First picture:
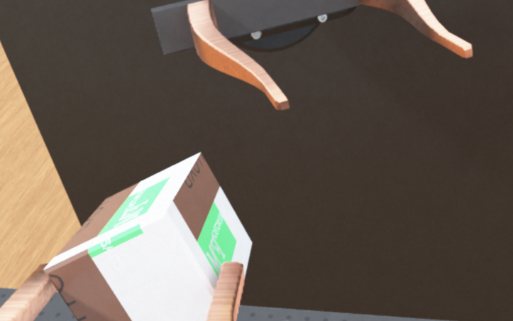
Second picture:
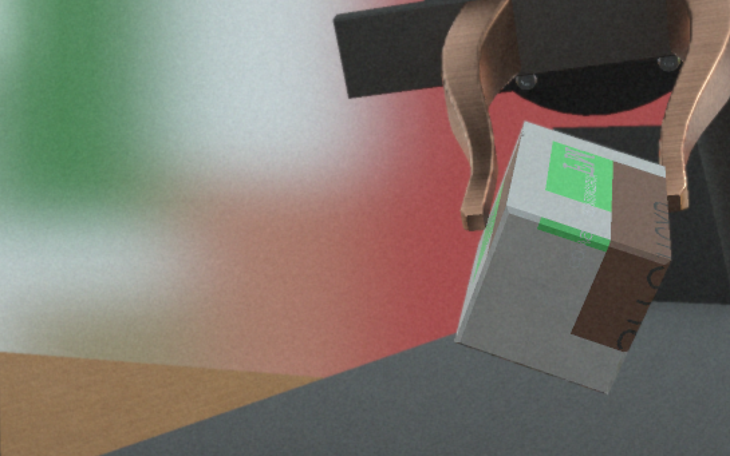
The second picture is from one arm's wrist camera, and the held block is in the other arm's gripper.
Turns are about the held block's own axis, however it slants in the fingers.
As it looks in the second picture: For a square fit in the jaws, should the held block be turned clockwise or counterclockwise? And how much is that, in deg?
27 deg counterclockwise
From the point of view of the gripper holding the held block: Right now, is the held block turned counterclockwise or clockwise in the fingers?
Counterclockwise
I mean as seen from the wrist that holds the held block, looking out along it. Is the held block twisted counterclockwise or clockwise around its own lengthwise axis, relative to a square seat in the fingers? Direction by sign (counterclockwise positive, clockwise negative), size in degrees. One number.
27
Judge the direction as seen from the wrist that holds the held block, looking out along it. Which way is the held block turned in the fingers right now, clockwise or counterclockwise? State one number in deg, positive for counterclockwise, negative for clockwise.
27
